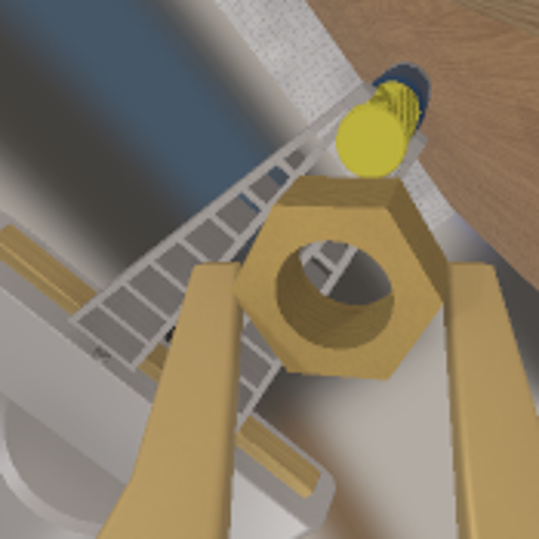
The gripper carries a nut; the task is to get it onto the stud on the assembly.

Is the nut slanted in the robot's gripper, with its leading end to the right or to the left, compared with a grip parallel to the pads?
Right
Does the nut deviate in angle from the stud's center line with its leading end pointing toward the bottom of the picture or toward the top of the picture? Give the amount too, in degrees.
Up, 3.3°
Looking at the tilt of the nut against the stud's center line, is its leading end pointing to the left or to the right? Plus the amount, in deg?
Right, 2.4°
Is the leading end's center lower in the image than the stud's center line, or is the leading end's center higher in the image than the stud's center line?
Lower
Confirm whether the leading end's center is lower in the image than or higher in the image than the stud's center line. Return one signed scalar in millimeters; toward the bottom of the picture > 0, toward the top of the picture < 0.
+8.8
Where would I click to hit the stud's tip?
(370, 143)
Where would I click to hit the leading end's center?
(352, 257)
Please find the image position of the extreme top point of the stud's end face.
(371, 108)
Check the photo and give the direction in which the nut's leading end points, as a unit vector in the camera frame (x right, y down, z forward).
[0.20, -0.46, 0.86]
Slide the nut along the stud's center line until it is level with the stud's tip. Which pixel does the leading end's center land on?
(382, 184)
